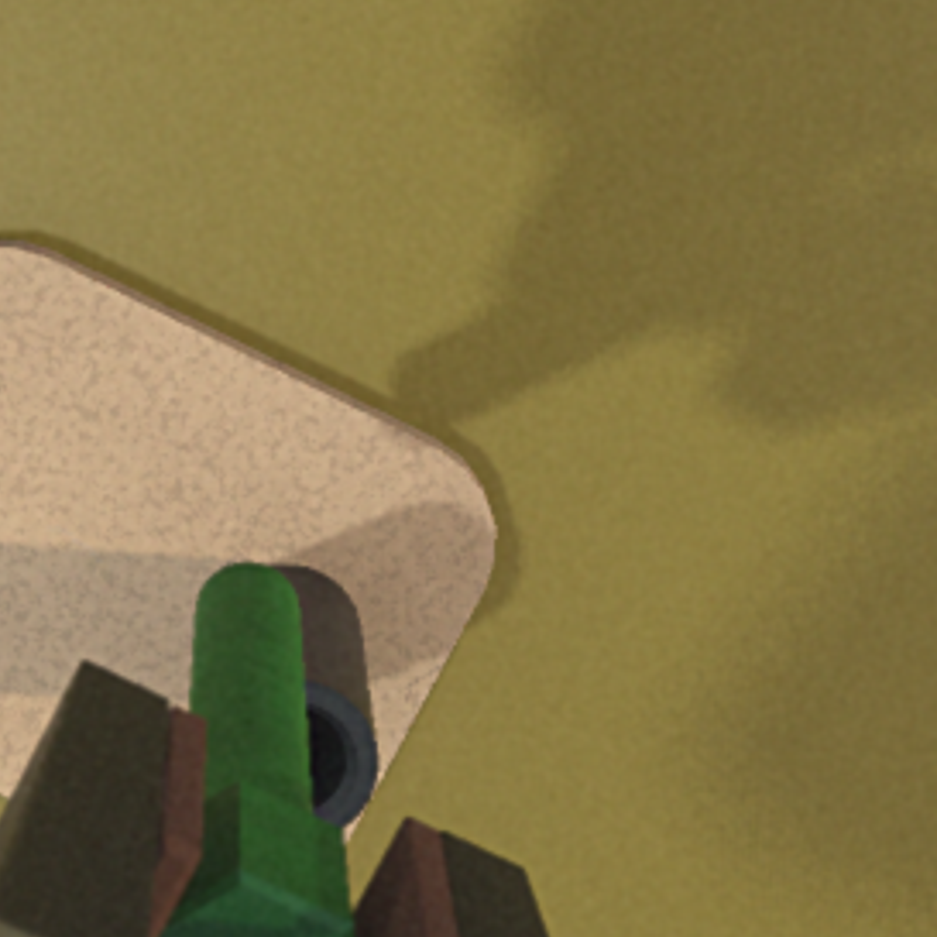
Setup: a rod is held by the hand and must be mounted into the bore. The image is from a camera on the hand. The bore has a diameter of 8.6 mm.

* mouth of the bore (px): [290, 765]
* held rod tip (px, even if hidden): [247, 609]
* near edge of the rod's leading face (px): [246, 566]
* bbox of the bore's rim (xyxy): [233, 711, 346, 818]
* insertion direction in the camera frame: [0.00, -0.20, 0.98]
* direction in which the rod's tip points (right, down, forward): [0.00, -0.20, 0.98]
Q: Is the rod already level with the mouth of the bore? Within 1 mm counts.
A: no
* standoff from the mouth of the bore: 5 mm
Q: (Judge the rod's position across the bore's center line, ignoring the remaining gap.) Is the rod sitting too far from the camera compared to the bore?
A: No
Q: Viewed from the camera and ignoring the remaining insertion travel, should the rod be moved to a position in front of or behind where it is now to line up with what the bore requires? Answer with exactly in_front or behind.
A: behind
